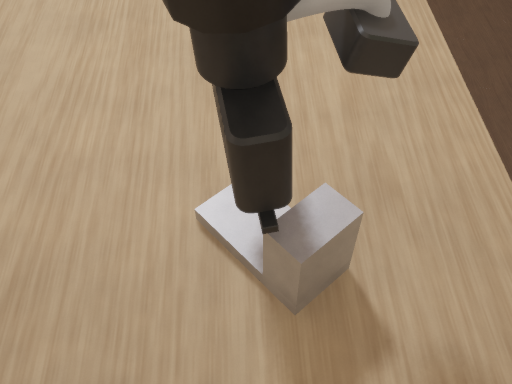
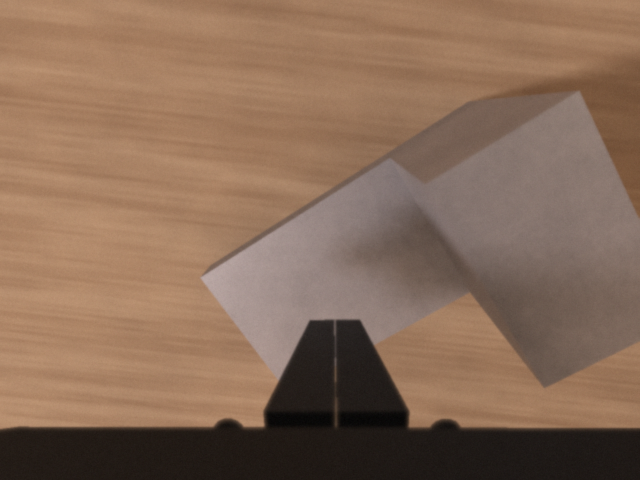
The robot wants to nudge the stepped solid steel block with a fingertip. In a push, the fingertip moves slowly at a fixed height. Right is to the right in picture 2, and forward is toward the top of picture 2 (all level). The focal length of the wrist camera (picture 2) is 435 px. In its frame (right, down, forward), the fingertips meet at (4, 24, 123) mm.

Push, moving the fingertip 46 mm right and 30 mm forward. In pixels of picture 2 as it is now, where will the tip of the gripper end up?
(513, 223)

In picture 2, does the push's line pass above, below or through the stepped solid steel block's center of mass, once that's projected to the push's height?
Through it

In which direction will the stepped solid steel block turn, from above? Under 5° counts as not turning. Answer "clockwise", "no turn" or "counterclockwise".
no turn
